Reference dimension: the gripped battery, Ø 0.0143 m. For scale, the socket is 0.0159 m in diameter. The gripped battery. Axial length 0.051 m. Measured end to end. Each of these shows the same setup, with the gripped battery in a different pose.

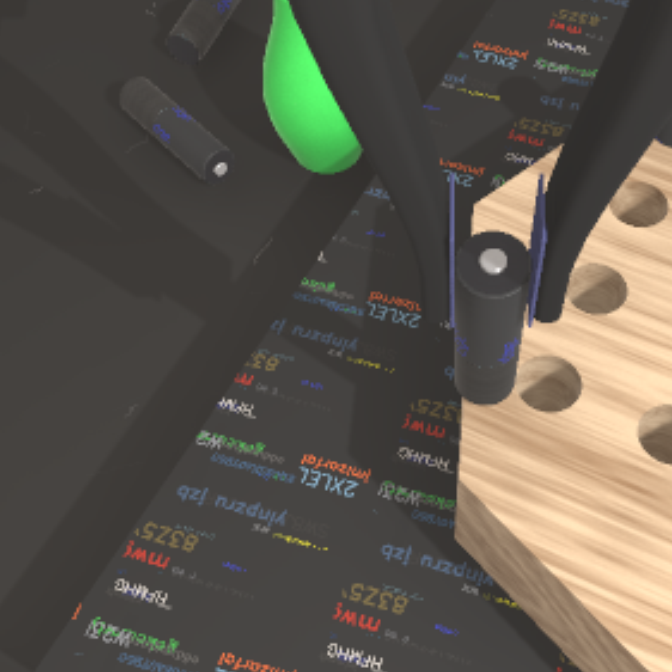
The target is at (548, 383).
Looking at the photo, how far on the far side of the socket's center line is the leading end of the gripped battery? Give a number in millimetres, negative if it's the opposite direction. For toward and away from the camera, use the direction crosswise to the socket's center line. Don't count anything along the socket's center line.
-3.2
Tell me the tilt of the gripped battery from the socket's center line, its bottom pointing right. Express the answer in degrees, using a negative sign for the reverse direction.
0
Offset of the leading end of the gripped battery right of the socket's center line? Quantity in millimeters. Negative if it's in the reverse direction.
-15.0
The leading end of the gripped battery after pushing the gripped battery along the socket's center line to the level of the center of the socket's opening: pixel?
(484, 384)
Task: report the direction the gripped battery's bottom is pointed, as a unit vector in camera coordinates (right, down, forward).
[0.00, 0.34, 0.94]

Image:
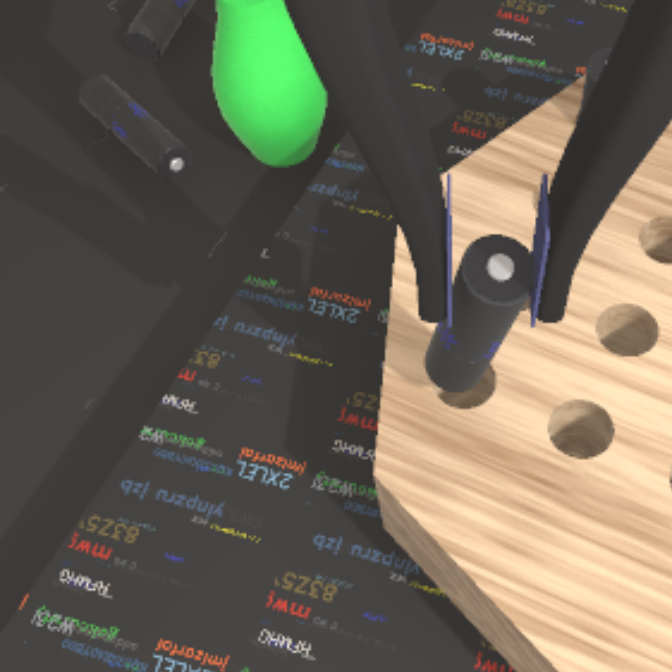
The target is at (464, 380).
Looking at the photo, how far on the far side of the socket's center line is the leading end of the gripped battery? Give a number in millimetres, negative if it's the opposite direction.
-1.6
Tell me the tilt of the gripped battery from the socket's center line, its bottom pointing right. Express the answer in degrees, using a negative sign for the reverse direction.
-10
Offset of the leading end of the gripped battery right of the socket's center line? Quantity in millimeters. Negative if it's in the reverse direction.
-2.4
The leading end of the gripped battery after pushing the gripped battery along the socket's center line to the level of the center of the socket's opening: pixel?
(454, 386)
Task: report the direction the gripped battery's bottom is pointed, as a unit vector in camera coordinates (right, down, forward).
[-0.17, 0.26, 0.95]

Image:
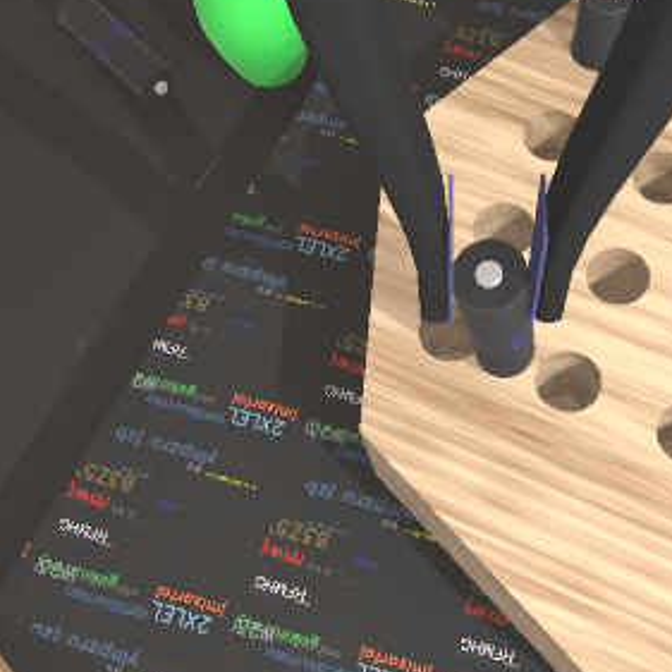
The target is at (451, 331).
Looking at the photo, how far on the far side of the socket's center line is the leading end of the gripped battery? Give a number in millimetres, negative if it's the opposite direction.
-6.5
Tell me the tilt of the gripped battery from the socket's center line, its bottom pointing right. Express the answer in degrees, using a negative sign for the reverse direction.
5
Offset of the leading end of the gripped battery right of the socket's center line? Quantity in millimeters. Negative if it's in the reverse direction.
12.8
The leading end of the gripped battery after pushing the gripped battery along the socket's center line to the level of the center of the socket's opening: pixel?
(504, 356)
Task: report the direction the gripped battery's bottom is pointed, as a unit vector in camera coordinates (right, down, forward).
[0.11, 0.16, 0.98]

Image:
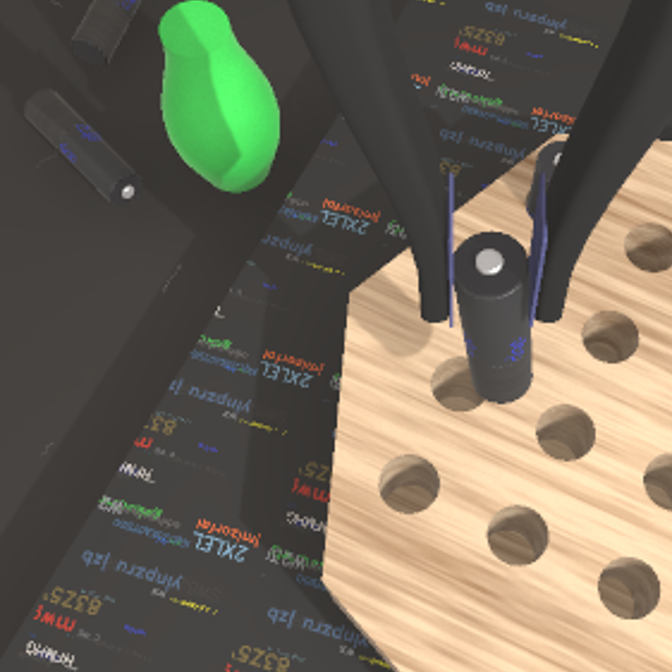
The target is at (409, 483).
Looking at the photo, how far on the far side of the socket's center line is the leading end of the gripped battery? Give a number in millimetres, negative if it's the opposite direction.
20.2
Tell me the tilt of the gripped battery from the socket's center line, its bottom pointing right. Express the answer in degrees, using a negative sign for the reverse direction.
8
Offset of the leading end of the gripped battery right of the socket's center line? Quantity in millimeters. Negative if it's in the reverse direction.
19.7
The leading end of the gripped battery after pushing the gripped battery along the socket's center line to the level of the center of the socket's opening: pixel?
(492, 418)
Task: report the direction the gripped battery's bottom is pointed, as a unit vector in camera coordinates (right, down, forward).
[0.09, 0.33, 0.94]

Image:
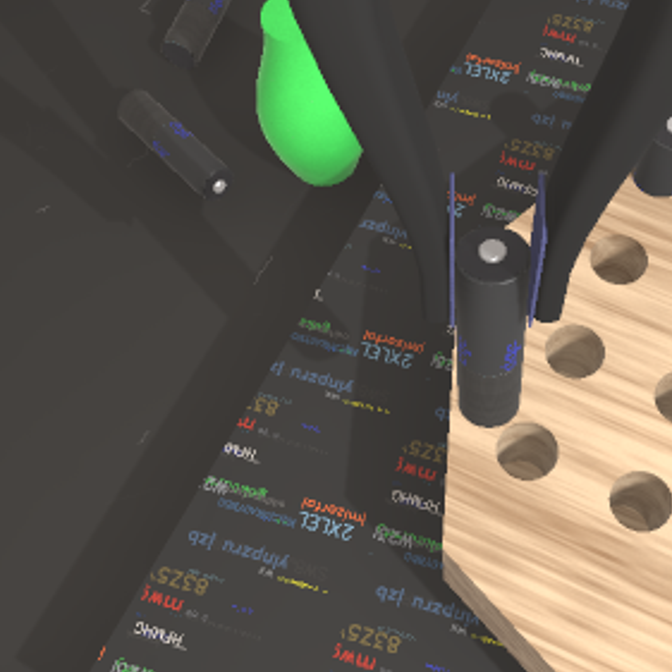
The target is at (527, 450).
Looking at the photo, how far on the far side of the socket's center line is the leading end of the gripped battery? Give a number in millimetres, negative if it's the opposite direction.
1.9
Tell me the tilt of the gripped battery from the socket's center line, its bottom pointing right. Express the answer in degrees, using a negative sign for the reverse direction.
3
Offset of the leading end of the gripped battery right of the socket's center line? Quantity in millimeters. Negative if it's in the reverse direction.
-10.9
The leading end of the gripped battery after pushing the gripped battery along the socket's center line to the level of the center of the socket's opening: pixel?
(485, 437)
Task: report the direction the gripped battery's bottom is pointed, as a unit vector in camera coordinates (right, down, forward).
[0.02, 0.50, 0.87]

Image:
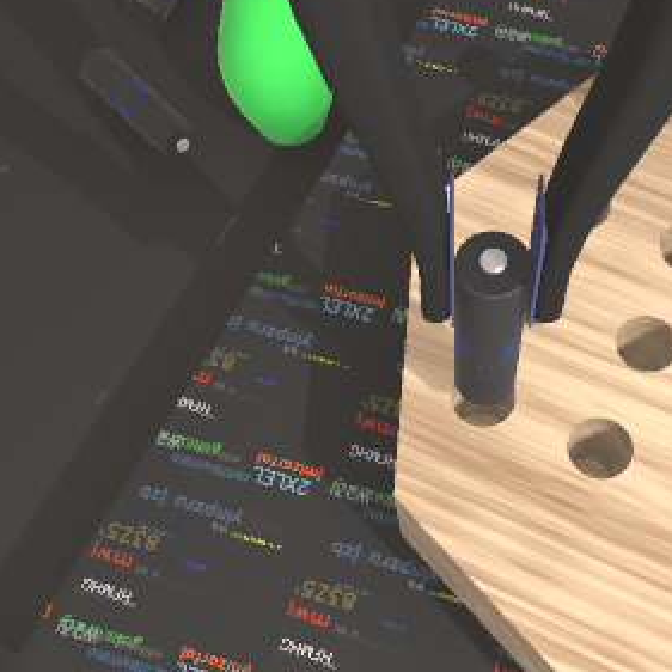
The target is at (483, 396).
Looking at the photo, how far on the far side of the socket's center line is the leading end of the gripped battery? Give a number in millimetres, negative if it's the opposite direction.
0.0
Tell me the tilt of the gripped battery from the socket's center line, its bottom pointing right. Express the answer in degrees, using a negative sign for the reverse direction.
0
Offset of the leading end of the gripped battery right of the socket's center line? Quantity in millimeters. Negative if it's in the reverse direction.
0.0
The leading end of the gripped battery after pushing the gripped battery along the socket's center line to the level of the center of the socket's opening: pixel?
(483, 396)
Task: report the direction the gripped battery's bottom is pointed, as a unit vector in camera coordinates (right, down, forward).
[0.00, 0.34, 0.94]

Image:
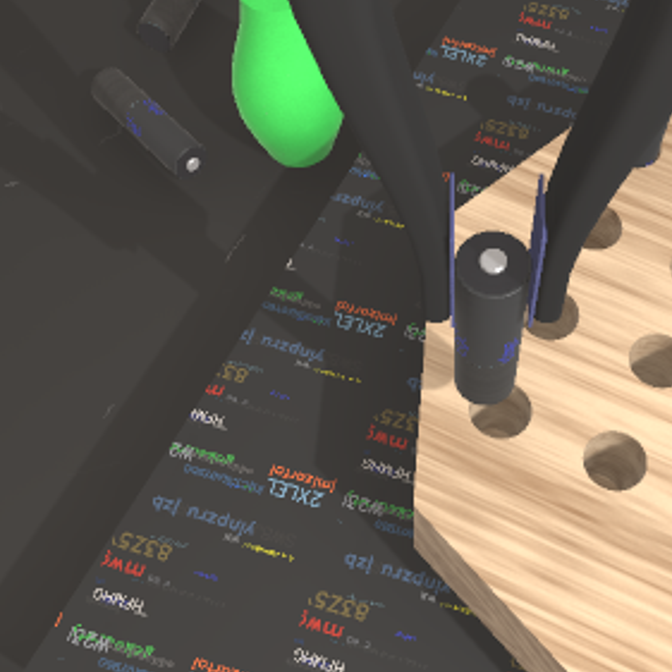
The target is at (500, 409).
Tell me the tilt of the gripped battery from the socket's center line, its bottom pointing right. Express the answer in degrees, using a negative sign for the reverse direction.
2
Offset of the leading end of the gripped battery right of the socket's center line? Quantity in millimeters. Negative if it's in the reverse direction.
-5.0
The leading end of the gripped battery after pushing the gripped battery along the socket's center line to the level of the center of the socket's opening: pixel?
(480, 406)
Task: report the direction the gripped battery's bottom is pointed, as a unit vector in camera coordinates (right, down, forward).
[0.00, 0.34, 0.94]

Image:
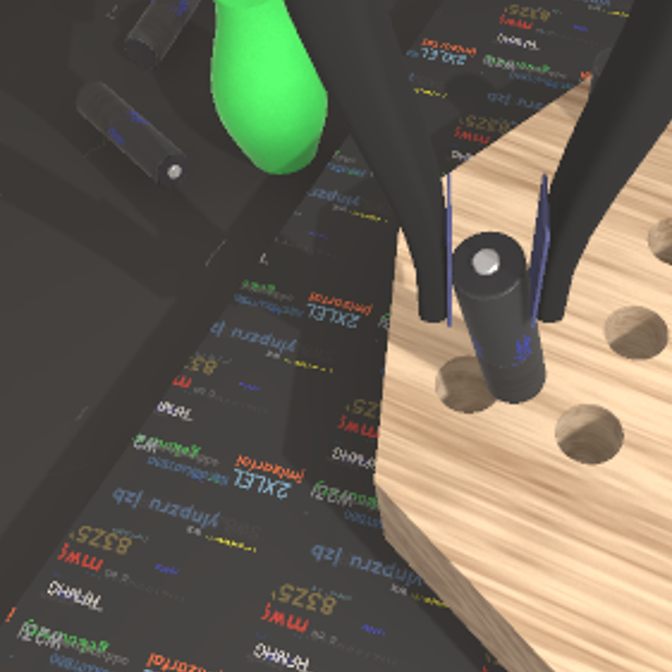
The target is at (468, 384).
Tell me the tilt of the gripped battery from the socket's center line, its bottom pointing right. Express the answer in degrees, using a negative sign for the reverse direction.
9
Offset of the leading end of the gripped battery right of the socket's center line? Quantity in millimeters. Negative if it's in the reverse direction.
11.0
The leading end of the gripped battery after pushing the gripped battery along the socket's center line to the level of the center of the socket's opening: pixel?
(514, 384)
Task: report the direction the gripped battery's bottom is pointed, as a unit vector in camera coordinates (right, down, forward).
[0.17, 0.33, 0.93]
